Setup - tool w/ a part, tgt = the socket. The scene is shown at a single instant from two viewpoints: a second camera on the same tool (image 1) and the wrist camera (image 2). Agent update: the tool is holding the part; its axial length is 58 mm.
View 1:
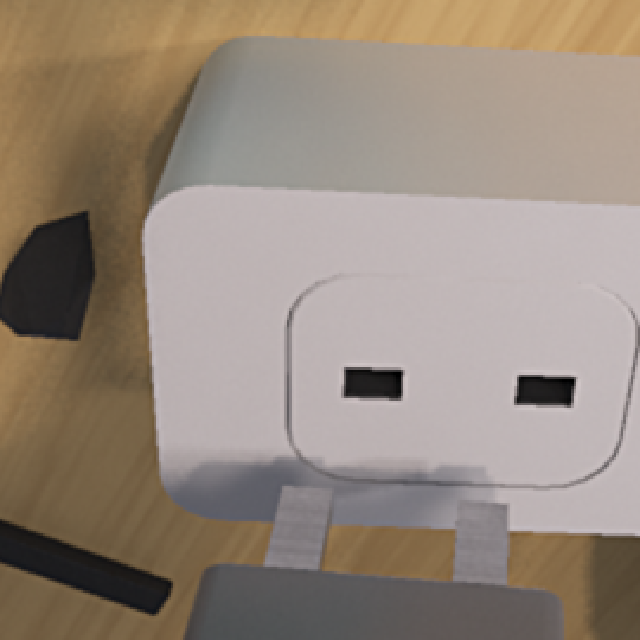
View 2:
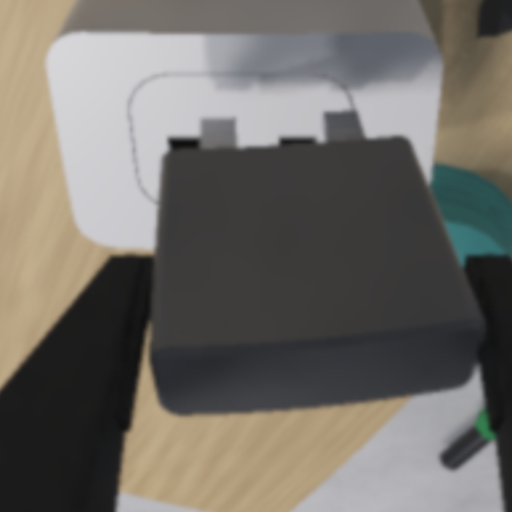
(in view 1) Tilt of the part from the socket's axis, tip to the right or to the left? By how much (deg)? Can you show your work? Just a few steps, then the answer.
Tip at (395, 502)
10 mm back along its center line: (387, 569)
If it were straight, that would be at (392, 569)
The difference has a component of 5.7 px to the left
At about 8.45 px/mm, that's 5.7 / 8.45 = 0.7 mm
Its tail end leans asin(0.7 / 10) = 4° that way, so its tip points to the right
Answer: Right, 4 degrees

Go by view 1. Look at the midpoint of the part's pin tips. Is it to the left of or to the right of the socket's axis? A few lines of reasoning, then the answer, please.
Tip at (395, 502), socket at (459, 387)
Gap along the axis ≈ 8.3 mm
Pushed straight in, it lands at (398, 453)
Its miss has a component of 60.5 px to the left
Scale that way ≈ 7.71 px/mm
Offset = 60.5 / 7.71 = 7.8 mm
Answer: Left

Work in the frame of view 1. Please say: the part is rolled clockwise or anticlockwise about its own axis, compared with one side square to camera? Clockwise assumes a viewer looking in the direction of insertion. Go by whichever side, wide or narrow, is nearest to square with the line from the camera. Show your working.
Across its tip, its midline runs from (284, 493) to (507, 512)
Square to the camera, that would run from (284, 489) to (507, 516)
So it's rolled about 3° anticlockwise
Answer: Anticlockwise

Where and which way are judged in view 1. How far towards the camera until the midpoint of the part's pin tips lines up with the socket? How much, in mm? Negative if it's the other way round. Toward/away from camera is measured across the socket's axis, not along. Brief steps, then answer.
View 1: tip at (395, 502), socket at (459, 387)
View 2: tip at (279, 122), socket at (242, 147)
Let g be the gap along the axis, d the offset away from view 1's camera, and s the offset to the right in view 1
s ≈ -7.8 mm
In view 1 it looks 13.9 mm out along the axis: 0.69 g + 0.73 d + 0.03 s = 13.9
In view 2 it looks -5.0 mm out along the axis: 0.6 g - 0.8 d + 0.09 s = -5.0
Solving: g = 8.3 mm, d = 11.6 mm
Answer: 11.6
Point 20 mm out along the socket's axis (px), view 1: (461, 513)
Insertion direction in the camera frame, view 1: [-0.02, -0.48, 0.88]
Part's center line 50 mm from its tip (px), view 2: (313, 333)
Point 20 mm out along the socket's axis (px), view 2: (239, 213)
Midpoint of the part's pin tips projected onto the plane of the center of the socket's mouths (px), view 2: (278, 97)

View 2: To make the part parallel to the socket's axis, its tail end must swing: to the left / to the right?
Left

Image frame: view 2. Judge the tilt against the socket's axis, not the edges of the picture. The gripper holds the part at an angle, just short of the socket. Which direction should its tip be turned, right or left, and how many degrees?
Right, 4 degrees
